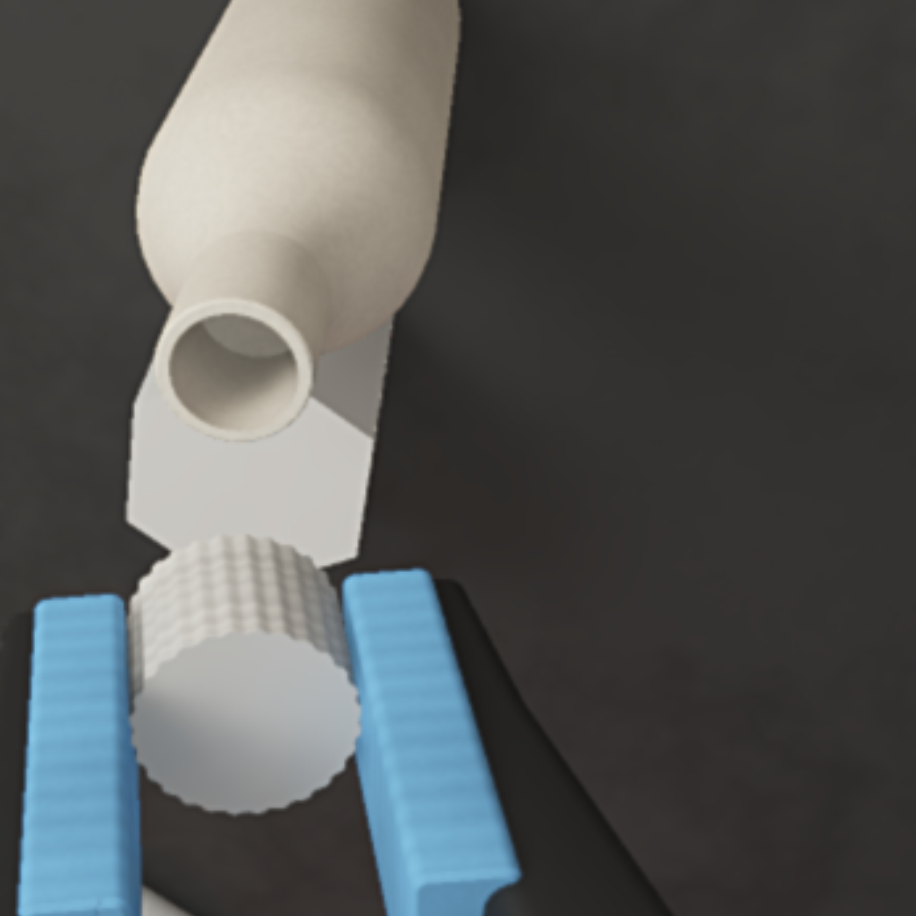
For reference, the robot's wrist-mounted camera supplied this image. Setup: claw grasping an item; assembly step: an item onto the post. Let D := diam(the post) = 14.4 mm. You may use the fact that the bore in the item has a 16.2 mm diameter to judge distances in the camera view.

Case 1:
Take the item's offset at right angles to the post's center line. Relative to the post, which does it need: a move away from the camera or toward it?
toward
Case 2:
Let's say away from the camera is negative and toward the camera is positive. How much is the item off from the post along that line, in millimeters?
-23.6 mm
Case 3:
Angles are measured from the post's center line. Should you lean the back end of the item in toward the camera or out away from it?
away
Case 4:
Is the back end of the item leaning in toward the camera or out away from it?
toward
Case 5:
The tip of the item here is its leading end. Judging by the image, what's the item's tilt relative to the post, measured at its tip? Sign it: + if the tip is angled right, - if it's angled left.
-12°
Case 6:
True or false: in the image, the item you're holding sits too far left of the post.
False
